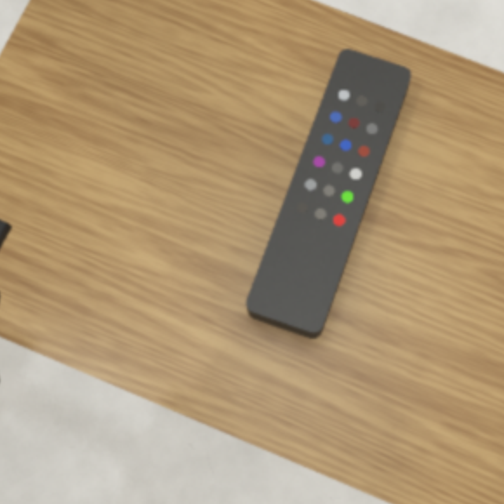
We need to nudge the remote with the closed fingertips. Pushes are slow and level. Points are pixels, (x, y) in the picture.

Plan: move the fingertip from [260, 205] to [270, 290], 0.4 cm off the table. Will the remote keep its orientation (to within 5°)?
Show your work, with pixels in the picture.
In the picture, it goes mostly down.
The center of mass is at [330, 191].
The push's line passes left of the center of mass.
Pushing down, left of the center of mass, turns it counterclockwise.
Answer: No
